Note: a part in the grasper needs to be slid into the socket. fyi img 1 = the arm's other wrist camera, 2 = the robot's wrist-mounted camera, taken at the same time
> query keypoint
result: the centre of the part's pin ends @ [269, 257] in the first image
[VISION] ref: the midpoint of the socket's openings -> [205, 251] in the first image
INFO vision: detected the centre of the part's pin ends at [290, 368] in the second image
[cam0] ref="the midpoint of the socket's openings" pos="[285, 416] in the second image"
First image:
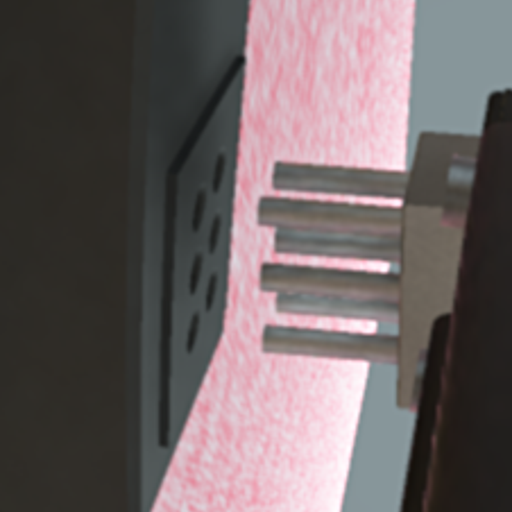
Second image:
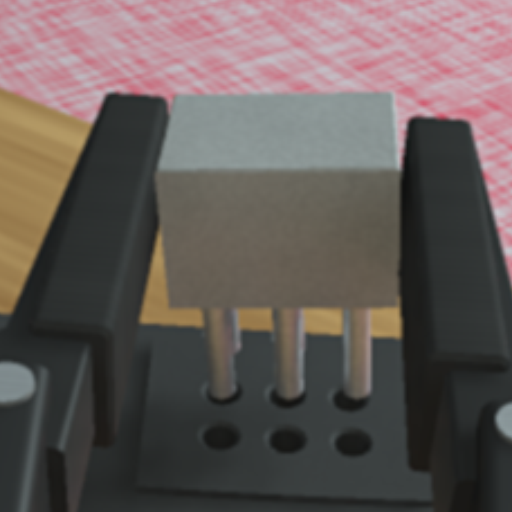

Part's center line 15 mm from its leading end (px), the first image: [405, 268]
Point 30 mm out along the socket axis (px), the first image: [476, 302]
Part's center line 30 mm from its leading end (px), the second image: [281, 153]
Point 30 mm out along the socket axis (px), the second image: [306, 216]
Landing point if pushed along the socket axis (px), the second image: [286, 409]
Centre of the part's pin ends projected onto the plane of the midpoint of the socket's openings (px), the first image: [208, 245]

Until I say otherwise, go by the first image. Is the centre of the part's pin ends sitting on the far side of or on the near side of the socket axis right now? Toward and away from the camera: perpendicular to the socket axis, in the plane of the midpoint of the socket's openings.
Far side

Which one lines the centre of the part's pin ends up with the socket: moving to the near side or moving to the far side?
Near side

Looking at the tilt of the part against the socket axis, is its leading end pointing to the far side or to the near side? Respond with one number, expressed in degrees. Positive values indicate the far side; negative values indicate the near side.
2

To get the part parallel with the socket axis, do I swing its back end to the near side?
No

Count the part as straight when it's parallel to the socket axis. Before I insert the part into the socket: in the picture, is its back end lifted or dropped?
Lifted

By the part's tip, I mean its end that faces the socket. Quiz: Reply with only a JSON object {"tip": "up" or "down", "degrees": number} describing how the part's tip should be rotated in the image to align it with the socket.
{"tip": "up", "degrees": 6}

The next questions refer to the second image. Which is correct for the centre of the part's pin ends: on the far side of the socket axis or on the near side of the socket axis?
Far side

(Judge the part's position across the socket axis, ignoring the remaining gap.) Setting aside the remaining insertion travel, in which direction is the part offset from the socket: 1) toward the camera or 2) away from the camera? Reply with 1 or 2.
2
